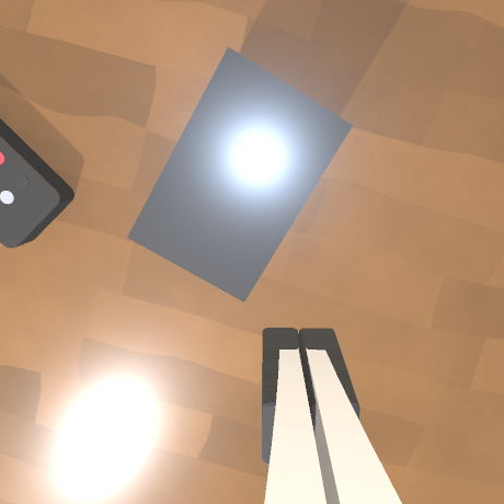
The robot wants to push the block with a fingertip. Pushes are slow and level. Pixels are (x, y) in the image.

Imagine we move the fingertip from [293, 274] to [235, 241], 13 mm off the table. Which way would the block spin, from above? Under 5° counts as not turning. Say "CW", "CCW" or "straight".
CW
